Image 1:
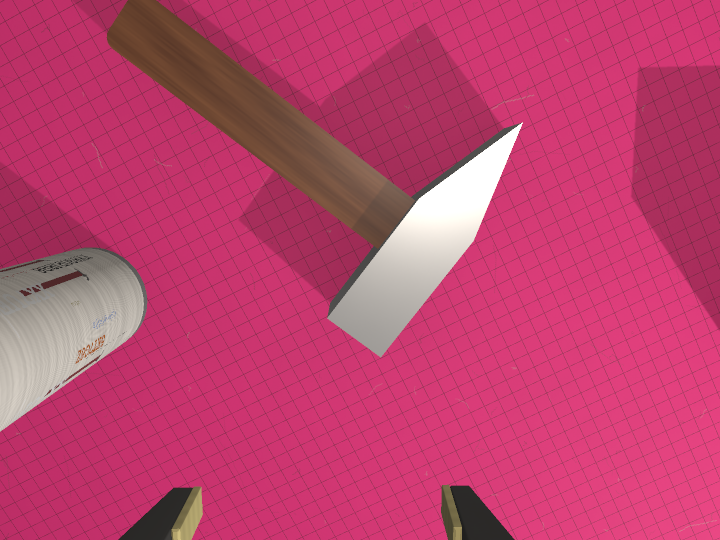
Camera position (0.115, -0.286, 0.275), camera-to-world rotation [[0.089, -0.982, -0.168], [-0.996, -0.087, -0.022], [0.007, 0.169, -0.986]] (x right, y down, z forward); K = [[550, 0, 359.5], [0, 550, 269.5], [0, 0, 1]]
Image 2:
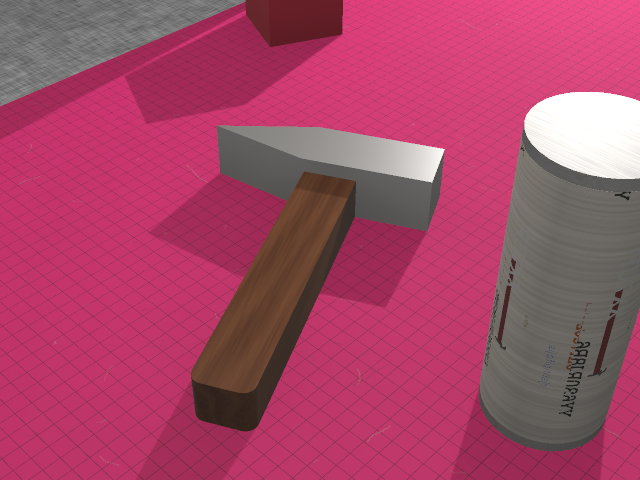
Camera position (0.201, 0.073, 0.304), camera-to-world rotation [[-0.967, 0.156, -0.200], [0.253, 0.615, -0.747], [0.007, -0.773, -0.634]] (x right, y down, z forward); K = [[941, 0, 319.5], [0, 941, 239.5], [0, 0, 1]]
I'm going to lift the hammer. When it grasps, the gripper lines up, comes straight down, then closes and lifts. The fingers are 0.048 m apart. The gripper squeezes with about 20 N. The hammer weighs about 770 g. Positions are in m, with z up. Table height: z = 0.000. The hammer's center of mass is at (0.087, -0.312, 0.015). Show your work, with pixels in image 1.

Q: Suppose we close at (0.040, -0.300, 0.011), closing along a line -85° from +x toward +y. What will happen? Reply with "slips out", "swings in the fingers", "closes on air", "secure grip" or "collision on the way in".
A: Open fingertips: (323, 331) and (419, 331)
Their height above the table: 0.011 m
Way in: clear.
The fingers overlap it by 0.020 m from their tips.
They meet a corner or a slope.
That's too steep for friction to hold.
Answer: slips out
